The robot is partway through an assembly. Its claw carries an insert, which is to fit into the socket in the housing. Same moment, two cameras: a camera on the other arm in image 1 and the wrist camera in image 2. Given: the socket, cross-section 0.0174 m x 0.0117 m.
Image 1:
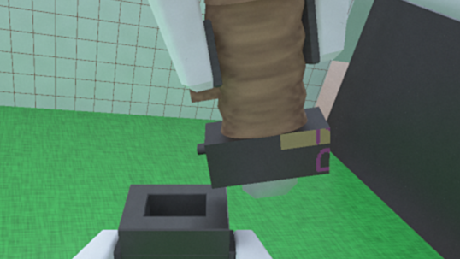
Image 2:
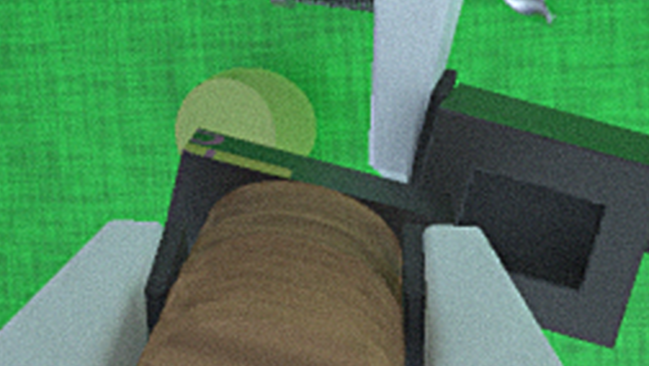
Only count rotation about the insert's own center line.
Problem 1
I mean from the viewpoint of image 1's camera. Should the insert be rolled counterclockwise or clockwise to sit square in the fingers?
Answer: counterclockwise
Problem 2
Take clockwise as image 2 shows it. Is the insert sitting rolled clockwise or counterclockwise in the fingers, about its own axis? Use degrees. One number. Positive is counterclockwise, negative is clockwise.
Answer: -14
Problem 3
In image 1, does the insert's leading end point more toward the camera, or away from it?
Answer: away
